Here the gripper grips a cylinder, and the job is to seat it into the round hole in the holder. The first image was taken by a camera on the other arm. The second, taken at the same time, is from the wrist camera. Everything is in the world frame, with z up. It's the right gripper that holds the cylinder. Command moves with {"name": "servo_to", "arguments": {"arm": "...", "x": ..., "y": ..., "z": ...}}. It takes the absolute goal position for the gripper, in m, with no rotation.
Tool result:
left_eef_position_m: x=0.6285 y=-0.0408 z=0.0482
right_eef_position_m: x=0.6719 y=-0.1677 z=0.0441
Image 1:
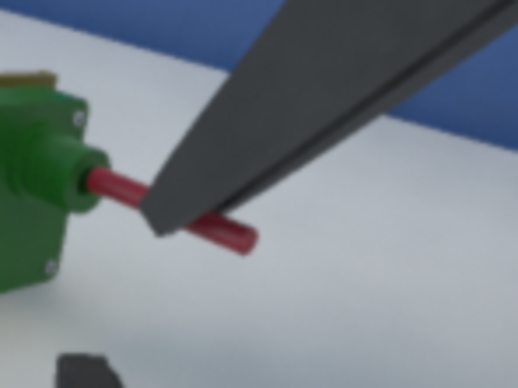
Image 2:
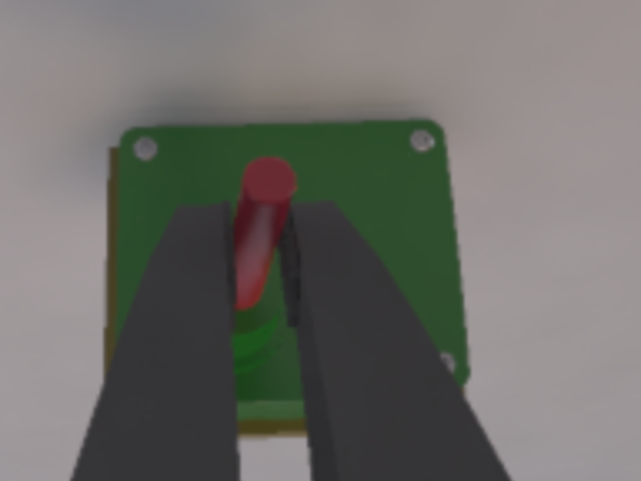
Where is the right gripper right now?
x=0.6719 y=-0.1677 z=0.0441
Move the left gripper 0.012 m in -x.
{"name": "servo_to", "arguments": {"arm": "left", "x": 0.6165, "y": -0.0408, "z": 0.0482}}
